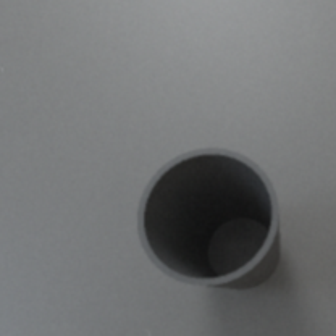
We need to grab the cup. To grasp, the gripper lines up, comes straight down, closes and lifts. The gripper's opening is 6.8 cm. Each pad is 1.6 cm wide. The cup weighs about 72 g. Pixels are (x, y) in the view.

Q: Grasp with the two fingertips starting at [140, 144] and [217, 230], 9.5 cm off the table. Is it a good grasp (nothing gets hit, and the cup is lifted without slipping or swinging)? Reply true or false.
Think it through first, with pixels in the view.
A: Way in: clear.
The fingers overlap it by 1.3 cm from their tips.
Width at the pads: 0.5 cm
Once gripped, the pads press on it head-on.
Weight: about 72 g
Center of mass: [228, 236], 3.5 cm horizontally from the middle of where it's gripped
The pads can hold that.
Answer: true
